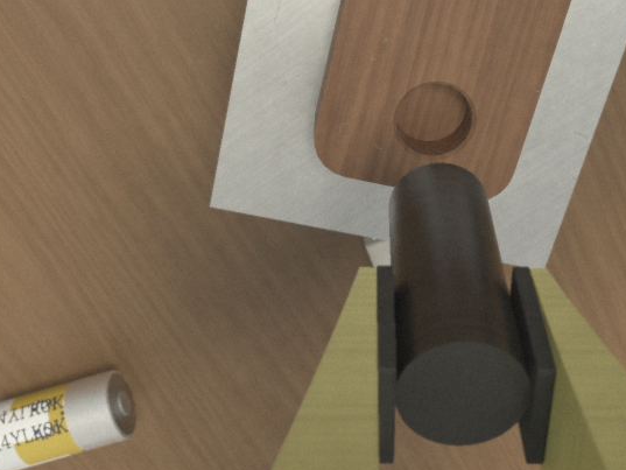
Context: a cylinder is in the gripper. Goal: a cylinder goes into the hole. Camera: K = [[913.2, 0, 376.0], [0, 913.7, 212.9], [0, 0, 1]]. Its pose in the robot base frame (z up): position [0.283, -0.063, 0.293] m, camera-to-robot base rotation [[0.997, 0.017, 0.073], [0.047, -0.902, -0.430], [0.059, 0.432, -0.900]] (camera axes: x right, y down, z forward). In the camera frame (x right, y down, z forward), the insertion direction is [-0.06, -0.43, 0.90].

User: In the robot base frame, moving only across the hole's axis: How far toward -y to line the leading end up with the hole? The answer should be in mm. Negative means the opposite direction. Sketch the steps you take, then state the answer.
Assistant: Move to the right ≈ 4.6 mm, along [0.94, 0.35, 0.00]
Move further from the camera ≈ 7.6 mm, along [0.35, -0.94, 0.00]
y: 4.6 × 0.35 + 7.6 × -0.94 = -5.5 mm
So: 5.5
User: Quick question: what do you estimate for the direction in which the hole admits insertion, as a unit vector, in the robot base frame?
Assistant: [0.00, 0.00, -1.00]
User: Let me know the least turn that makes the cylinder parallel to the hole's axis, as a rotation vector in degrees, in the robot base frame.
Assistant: [-4, 3, 0]
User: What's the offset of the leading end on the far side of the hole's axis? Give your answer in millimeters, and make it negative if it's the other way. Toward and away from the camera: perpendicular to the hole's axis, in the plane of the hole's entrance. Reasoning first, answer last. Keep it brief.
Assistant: Leading end at (438, 207), hole at (435, 121)
Gap along the axis ≈ 61.0 mm
Pushed straight in, it lands at (408, 99)
Its miss has a component of 29.4 px nearer to the camera
Scale that way ≈ 3.88 px/mm
Offset = 29.4 / 3.88 = 7.6 mm
So: -7.6
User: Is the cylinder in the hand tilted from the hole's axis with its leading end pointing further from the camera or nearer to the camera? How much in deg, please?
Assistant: 3 deg nearer
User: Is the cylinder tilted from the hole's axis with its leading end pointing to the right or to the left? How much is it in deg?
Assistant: 4 deg right
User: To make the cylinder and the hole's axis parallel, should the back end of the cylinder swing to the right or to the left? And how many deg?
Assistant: 4 deg right
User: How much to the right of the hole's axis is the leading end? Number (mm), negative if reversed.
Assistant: -4.6
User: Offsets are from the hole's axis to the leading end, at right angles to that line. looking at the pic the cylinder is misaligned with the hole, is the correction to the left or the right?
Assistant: to the right
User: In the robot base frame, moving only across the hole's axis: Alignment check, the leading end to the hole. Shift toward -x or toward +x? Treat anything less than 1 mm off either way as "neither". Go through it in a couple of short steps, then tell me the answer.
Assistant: Move to the right ≈ 4.6 mm, along [0.94, 0.35, 0.00]
Move further from the camera ≈ 7.6 mm, along [0.35, -0.94, 0.00]
x: 4.6 × 0.94 + 7.6 × 0.35 = 7.0 mm
So: +x
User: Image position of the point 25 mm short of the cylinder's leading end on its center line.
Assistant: (448, 285)
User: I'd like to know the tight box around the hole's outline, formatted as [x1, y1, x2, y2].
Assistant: [397, 85, 472, 156]
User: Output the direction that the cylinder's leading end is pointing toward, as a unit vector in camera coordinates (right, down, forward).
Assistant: [0.00, -0.50, 0.87]
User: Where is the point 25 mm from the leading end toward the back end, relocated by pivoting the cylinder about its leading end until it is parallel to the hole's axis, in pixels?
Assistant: (457, 275)
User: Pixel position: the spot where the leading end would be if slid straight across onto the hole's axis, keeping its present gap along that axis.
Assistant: (473, 234)
